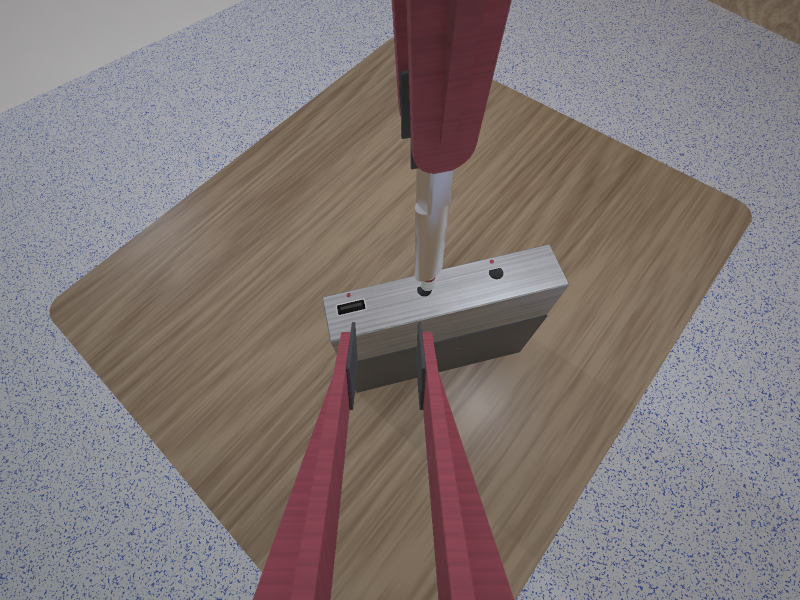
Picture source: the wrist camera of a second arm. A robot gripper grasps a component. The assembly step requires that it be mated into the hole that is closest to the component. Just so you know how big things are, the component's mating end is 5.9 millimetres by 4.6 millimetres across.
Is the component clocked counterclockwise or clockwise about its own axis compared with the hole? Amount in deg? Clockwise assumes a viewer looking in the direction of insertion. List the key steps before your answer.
Across its tip, its midline runs from (422, 288) to (433, 281)
Matched to the hole, that would run from (420, 286) to (434, 283)
So it's rolled about 22° counterclockwise
Answer: 22° counterclockwise

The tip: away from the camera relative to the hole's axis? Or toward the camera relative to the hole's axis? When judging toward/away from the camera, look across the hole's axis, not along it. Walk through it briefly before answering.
Tip at (427, 285), hole at (424, 289)
Gap along the axis ≈ 11.2 mm
Pushed straight in, it lands at (426, 296)
Its miss has a component of 6.7 px toward the camera
Scale that way ≈ 1.99 px/mm
Offset = 6.7 / 1.99 = 3.4 mm
Answer: toward

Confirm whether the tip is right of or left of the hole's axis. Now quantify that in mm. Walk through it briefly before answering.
Tip at (427, 285), hole at (424, 289)
Gap along the axis ≈ 11.2 mm
Pushed straight in, it lands at (426, 296)
Its miss has a component of 2.7 px right
Scale that way ≈ 2.23 px/mm
Offset = 2.7 / 2.23 = 1.2 mm
Answer: 1.2 mm right
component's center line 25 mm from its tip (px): (429, 253)
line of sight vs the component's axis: 27°
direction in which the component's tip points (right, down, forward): [0.05, 0.42, 0.90]
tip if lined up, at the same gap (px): (425, 278)
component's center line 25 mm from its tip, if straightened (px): (429, 253)
